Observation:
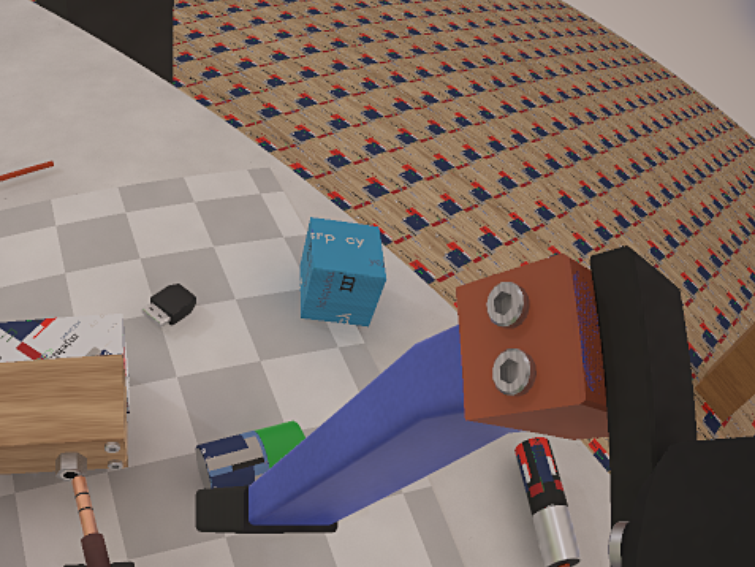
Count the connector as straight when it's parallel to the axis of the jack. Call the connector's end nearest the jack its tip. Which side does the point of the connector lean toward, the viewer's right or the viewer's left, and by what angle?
The viewer's left, 11.4°
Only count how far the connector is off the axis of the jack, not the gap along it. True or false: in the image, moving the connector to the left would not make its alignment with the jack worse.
True
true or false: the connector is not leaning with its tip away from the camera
false
